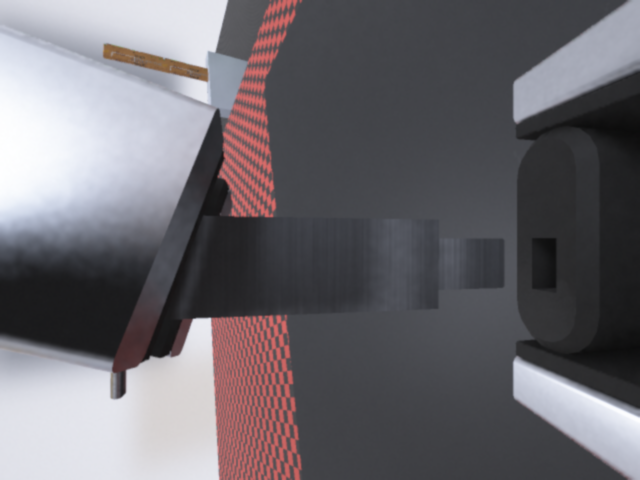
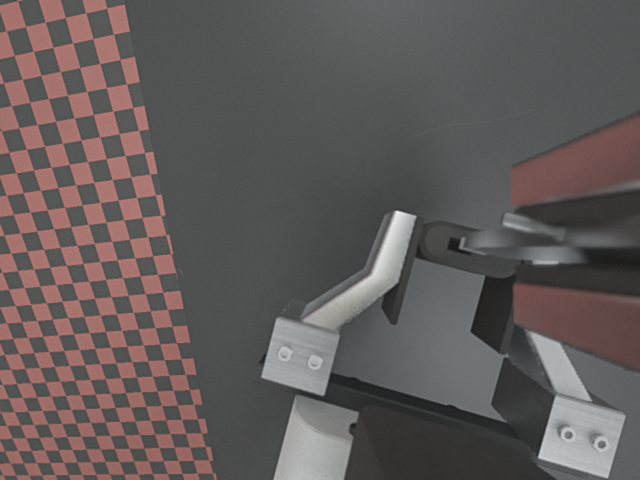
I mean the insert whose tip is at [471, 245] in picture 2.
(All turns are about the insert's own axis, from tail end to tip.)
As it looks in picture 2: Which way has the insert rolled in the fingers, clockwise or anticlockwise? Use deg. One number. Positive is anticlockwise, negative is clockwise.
-15
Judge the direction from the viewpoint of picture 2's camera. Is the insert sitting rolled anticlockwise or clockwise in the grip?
clockwise
